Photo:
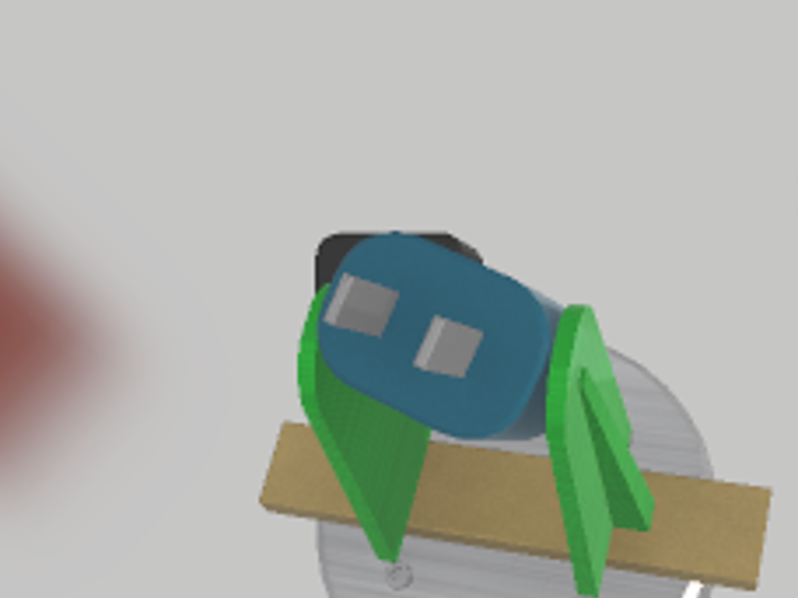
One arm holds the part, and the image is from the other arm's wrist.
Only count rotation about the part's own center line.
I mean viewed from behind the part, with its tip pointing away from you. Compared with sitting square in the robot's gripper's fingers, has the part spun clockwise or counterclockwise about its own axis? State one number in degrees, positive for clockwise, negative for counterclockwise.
-19

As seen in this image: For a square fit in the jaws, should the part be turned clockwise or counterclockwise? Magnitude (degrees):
Counterclockwise, 19°
